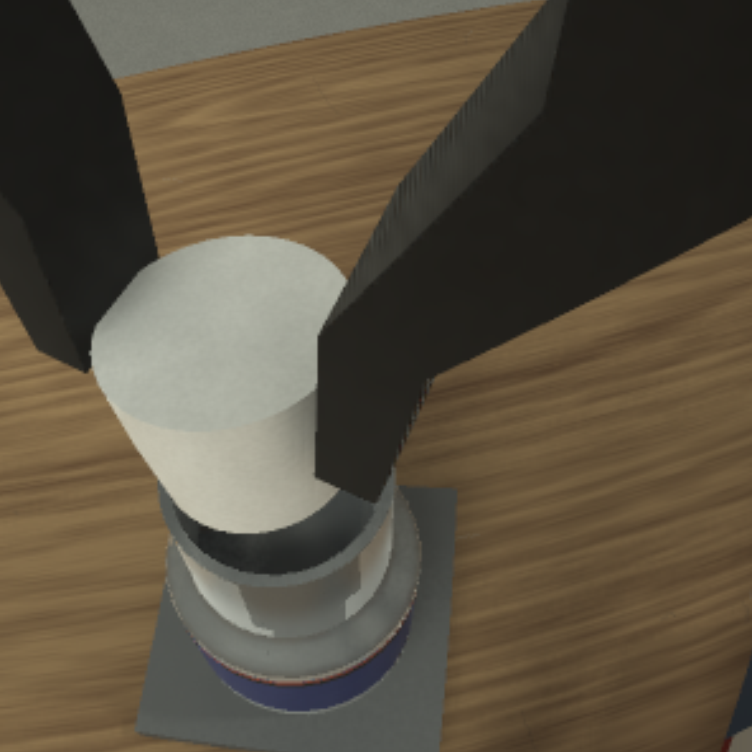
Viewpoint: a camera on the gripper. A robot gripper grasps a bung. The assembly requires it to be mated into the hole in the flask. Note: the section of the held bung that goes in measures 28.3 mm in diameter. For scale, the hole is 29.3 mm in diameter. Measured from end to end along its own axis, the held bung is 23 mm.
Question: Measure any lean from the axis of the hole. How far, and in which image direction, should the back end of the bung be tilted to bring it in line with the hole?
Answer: 2° to the right

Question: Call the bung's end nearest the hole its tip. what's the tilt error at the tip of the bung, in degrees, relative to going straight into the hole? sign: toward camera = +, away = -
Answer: +10°

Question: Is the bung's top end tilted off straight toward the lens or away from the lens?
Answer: Away from the lens, 10 degrees.

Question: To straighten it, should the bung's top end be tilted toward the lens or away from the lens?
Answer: Toward the lens, 10 degrees.

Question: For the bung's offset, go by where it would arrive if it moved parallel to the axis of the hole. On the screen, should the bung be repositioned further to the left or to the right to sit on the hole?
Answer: It should be repositioned further to the right.

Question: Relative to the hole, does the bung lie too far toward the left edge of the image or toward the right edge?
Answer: It lies too far toward the left edge.
